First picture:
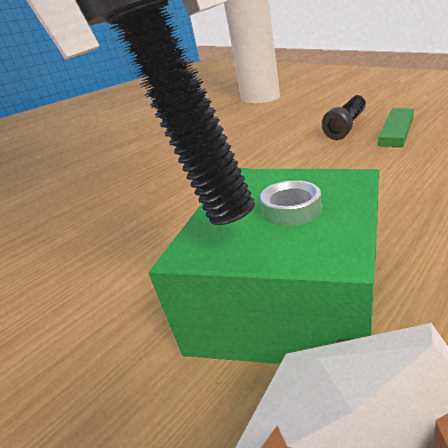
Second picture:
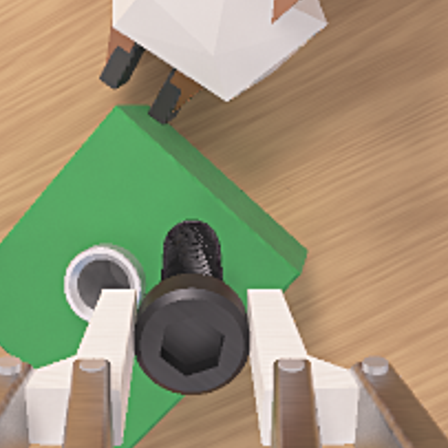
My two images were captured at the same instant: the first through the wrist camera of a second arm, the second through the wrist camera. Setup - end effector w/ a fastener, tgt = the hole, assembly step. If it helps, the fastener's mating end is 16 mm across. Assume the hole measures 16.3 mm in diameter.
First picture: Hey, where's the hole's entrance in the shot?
(290, 193)
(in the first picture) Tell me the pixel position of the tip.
(232, 212)
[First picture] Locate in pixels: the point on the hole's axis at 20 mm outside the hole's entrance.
(284, 141)
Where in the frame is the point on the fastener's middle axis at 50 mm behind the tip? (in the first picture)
(150, 37)
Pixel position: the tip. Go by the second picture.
(191, 245)
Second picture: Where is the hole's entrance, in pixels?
(101, 287)
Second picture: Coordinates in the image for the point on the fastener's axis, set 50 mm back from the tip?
(191, 315)
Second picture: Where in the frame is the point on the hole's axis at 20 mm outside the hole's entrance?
(81, 301)
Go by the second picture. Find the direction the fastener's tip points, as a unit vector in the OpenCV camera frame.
[0.00, -0.24, 0.97]
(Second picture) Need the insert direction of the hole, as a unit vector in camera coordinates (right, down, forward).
[0.17, -0.08, 0.98]
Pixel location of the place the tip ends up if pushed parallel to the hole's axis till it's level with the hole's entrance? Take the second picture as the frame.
(196, 241)
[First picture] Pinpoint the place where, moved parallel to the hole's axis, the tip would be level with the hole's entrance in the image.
(237, 234)
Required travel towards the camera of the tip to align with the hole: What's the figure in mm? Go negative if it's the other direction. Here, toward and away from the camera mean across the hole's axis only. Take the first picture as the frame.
-24.4
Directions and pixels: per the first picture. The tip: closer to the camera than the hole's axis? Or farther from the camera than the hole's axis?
closer
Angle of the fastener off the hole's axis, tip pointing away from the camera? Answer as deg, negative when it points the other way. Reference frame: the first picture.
-5
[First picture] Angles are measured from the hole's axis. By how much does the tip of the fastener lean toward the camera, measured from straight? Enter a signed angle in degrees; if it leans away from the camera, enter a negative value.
5°
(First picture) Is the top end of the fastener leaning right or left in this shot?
Left.
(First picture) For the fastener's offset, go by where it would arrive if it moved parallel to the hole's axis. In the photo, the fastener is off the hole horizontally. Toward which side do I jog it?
The right side
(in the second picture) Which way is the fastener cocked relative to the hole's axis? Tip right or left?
left
